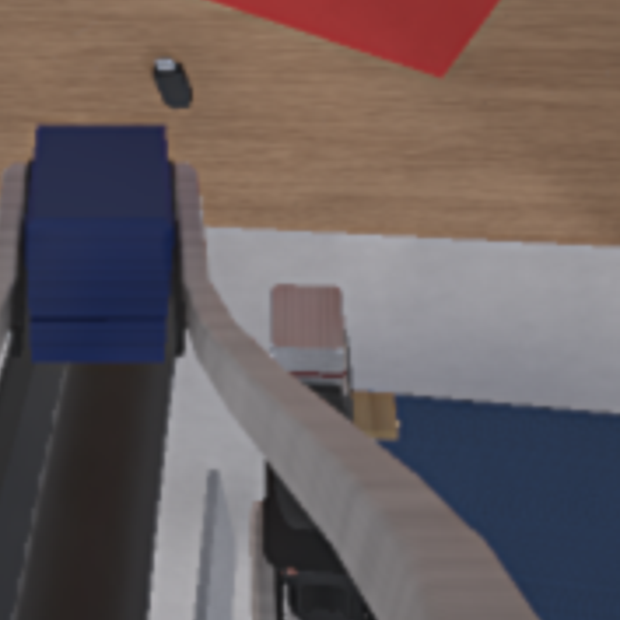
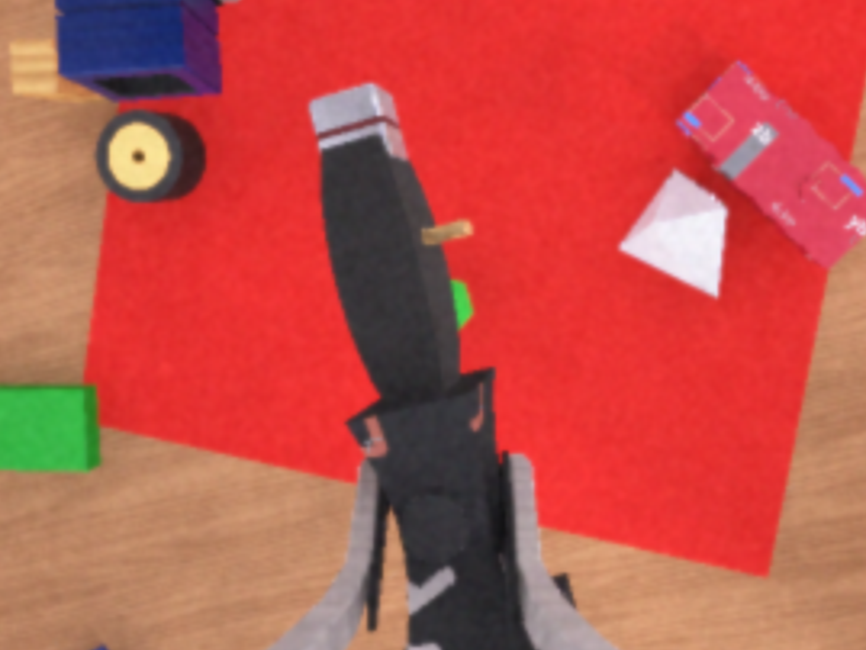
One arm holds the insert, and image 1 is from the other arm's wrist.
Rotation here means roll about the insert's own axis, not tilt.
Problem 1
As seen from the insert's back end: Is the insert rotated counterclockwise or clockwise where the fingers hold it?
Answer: counterclockwise

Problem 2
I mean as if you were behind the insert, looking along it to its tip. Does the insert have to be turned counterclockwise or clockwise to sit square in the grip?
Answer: clockwise

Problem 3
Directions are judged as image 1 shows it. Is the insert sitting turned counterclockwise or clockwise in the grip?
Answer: clockwise

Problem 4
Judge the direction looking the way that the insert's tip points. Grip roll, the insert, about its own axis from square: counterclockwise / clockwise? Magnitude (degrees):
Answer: counterclockwise, 11.5°
